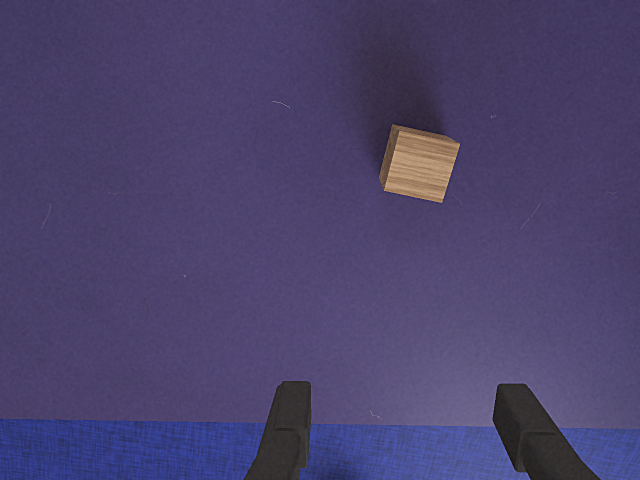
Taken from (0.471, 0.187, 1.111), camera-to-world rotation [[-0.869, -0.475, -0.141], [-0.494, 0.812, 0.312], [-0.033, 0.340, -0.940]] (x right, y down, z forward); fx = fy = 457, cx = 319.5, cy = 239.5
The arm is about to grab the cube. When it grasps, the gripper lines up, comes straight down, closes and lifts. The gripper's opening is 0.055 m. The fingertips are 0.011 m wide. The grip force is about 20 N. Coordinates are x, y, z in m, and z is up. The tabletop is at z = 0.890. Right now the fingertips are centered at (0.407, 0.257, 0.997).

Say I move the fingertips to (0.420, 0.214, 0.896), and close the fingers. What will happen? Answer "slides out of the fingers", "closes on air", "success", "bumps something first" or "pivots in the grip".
success
